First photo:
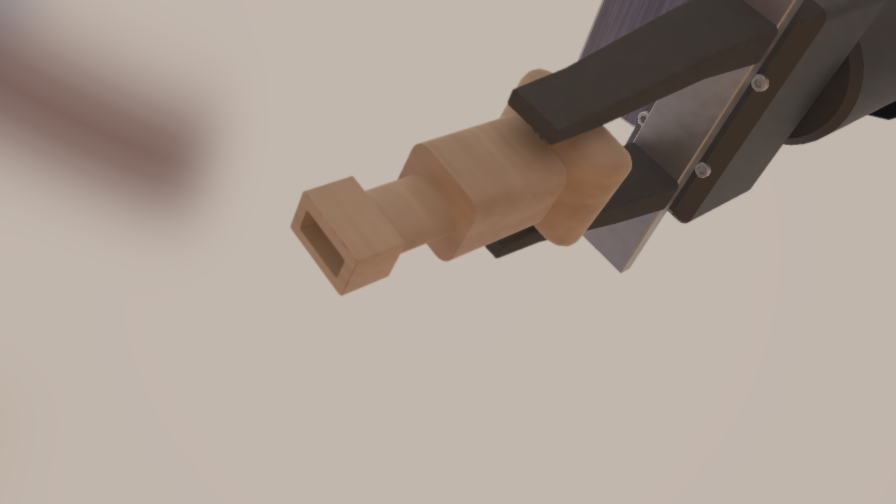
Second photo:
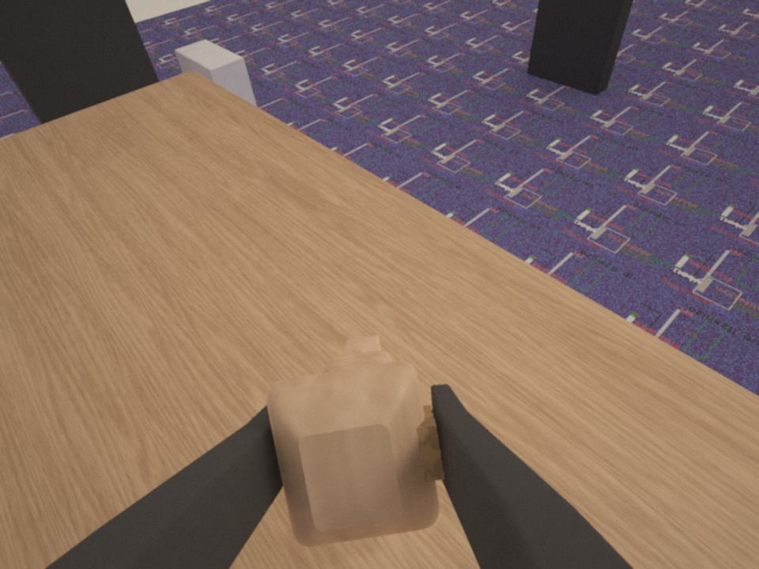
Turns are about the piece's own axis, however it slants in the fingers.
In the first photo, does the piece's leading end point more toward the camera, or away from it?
toward
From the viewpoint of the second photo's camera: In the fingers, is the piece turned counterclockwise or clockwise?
counterclockwise
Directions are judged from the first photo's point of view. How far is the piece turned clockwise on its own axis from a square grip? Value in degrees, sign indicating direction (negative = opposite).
5
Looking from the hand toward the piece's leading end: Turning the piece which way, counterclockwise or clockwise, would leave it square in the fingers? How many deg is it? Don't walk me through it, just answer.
clockwise, 5°
